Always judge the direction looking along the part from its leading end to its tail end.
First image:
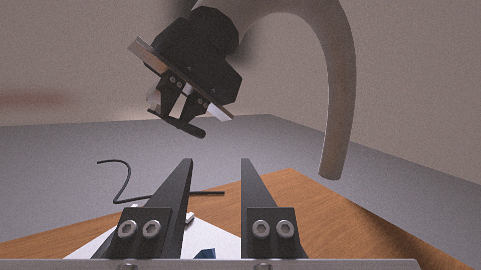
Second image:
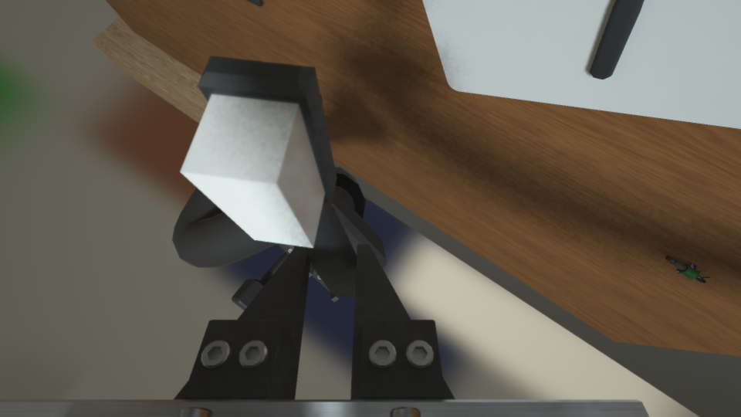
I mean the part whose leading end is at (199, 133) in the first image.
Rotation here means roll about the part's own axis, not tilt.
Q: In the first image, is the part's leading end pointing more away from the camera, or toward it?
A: Toward

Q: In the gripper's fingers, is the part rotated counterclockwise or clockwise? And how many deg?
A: Counterclockwise, 8°
